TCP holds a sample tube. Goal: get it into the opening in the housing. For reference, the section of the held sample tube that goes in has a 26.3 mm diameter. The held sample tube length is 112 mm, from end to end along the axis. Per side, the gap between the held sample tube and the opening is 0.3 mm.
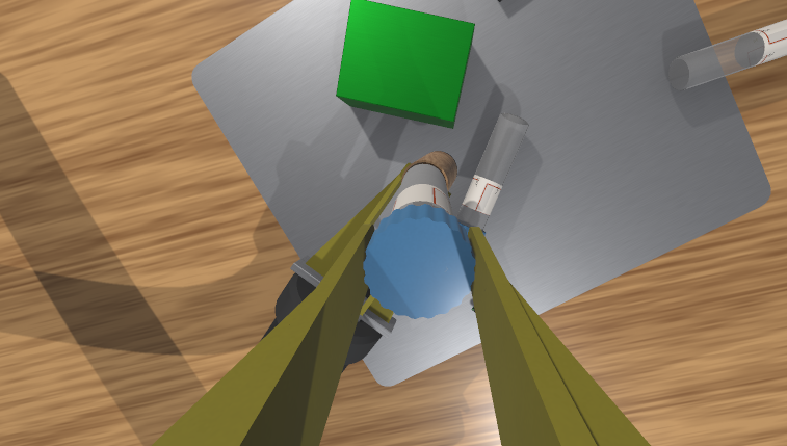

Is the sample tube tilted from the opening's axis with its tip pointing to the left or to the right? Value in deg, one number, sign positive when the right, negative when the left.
-10.9

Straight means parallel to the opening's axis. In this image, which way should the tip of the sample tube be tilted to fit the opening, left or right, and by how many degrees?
Right, 10.9 degrees

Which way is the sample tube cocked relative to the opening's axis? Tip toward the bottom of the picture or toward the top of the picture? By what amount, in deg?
0.8° up

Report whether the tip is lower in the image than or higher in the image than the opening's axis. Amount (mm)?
0.2 mm lower

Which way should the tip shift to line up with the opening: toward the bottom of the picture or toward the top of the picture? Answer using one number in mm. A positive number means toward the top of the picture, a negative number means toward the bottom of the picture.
0.2
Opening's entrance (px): [424, 184]
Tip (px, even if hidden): [423, 185]
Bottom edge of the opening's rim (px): [424, 205]
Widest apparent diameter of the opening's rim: 44 px
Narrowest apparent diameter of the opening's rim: 42 px
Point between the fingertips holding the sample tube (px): [421, 241]
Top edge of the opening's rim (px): [424, 162]
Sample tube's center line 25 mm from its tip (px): [423, 195]
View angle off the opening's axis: 16.4°
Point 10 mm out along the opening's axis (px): [421, 187]
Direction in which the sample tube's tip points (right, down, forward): [-0.02, -0.36, 0.93]
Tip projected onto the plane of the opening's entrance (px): [424, 184]
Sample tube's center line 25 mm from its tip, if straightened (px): [414, 195]
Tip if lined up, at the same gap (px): [423, 185]
